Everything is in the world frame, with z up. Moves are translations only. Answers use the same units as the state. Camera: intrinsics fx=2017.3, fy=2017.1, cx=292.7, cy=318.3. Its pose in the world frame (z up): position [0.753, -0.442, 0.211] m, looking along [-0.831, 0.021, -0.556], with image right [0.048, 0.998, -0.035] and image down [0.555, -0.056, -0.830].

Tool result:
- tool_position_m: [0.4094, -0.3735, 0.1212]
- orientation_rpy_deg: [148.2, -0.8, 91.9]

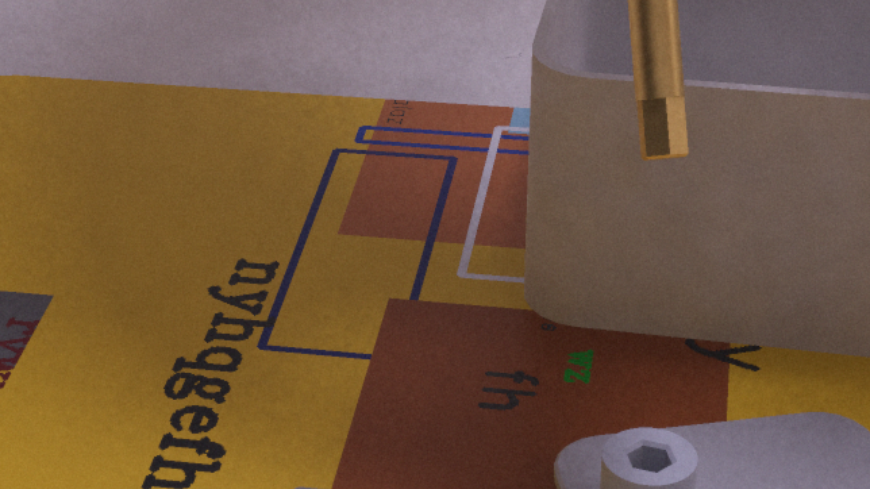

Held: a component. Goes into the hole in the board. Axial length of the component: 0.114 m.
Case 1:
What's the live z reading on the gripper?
0.1212
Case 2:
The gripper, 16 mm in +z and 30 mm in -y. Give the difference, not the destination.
[0.0000, -0.0300, 0.0160]
